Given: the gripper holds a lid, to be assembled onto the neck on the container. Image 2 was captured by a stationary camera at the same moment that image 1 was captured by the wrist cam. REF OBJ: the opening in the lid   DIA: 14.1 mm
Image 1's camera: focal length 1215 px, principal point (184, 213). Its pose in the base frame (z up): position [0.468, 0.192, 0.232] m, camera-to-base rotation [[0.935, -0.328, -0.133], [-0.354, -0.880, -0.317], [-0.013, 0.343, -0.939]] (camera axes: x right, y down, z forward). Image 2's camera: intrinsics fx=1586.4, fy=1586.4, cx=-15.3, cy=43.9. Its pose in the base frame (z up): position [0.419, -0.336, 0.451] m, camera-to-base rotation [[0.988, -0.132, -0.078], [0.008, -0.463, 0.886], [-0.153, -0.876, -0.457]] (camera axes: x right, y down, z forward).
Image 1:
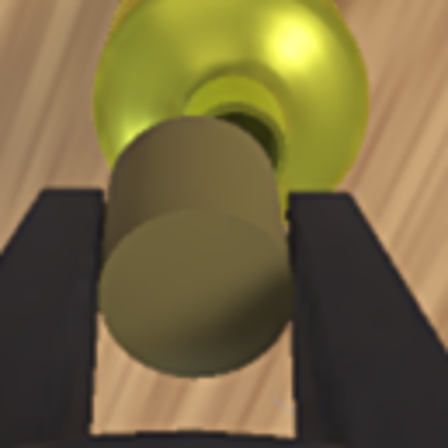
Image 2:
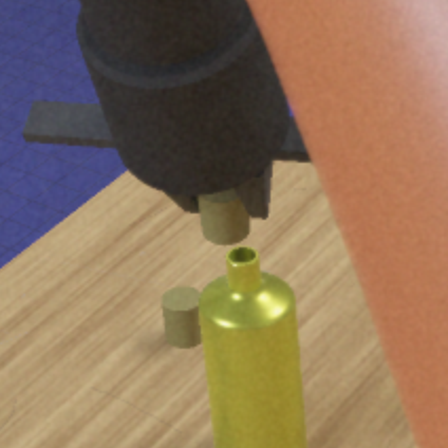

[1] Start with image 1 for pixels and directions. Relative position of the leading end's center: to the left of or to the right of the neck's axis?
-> Left
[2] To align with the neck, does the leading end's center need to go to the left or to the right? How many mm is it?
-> Right, 5 mm
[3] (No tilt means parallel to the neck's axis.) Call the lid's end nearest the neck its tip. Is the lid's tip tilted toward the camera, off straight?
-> Yes.
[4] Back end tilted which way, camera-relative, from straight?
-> Away from the camera.
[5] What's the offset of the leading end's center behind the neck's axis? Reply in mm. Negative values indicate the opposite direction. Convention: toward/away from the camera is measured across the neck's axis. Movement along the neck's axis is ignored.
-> 0
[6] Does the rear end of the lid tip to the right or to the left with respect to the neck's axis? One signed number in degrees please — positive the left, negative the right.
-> -1
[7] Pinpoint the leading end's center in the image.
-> (192, 192)
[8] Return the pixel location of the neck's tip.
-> (235, 155)
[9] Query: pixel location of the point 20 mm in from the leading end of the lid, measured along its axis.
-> (196, 291)
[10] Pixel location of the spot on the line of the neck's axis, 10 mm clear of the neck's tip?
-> (237, 183)
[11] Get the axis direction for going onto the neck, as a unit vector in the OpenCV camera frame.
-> [0.01, -0.34, 0.94]
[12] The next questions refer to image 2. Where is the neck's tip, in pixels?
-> (242, 255)
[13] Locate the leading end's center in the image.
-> (226, 229)
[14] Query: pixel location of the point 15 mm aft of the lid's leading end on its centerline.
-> (222, 199)
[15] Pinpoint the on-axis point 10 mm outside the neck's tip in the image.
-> (240, 233)
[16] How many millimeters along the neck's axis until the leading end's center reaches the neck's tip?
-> 12 mm
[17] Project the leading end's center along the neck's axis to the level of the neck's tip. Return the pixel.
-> (229, 255)
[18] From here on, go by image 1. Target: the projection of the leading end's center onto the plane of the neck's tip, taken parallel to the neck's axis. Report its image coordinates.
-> (192, 159)
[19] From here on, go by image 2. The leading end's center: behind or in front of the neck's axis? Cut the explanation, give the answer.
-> Behind
